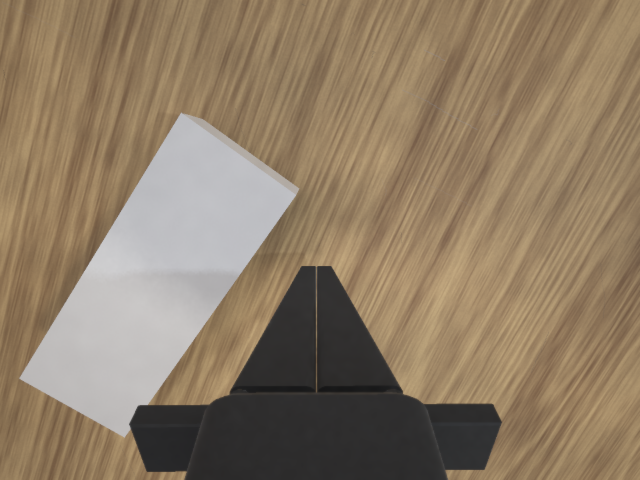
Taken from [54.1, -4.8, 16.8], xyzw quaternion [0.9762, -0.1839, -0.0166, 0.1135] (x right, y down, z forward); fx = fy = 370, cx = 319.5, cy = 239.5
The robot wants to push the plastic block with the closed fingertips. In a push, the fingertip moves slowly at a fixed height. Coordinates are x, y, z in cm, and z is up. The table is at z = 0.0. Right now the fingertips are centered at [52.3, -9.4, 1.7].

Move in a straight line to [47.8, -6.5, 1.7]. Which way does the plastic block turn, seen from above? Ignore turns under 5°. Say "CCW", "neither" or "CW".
CCW

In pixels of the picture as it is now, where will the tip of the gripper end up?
[192, 249]

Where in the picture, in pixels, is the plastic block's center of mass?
[163, 280]
